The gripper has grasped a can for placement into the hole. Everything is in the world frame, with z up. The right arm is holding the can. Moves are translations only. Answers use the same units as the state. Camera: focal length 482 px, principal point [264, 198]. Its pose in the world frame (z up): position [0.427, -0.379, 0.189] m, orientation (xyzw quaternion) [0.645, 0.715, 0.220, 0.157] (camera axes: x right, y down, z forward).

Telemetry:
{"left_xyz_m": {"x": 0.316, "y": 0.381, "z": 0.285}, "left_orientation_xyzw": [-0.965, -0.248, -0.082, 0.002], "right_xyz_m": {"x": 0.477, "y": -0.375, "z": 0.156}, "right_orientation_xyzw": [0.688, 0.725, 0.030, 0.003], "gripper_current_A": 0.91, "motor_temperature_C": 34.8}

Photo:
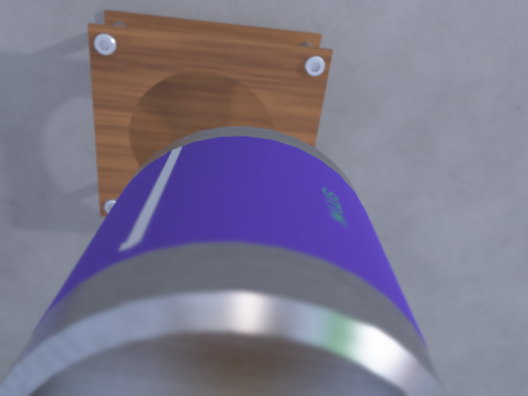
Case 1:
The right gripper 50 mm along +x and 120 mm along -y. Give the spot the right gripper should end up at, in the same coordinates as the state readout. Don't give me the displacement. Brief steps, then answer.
Now at {"x": 0.477, "y": -0.375, "z": 0.156}
Move by {"x": 0.050, "y": -0.120, "z": 0.000}
x: 0.477 + 0.050 = 0.527
y: -0.375 - 0.120 = -0.495
z: 0.156 + 0.000 = 0.156
So: {"x": 0.527, "y": -0.495, "z": 0.156}
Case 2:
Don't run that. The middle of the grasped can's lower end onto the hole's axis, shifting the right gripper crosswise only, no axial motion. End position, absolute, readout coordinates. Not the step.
{"x": 0.498, "y": -0.386, "z": 0.156}
